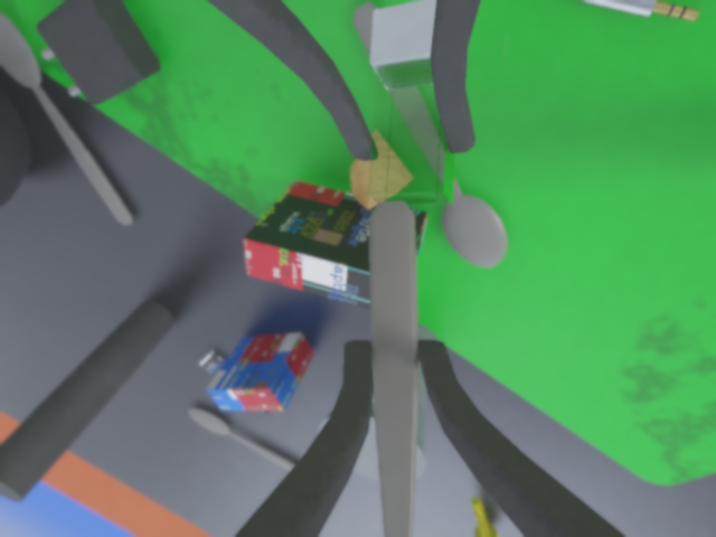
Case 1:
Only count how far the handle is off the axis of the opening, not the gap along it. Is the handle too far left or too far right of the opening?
left
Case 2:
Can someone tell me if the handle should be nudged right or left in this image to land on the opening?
It should be nudged right.
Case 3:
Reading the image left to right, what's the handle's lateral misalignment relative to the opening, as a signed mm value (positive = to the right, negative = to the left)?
-5 mm
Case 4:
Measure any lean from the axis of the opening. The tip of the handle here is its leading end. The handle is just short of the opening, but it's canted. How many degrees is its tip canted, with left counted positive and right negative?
+5°
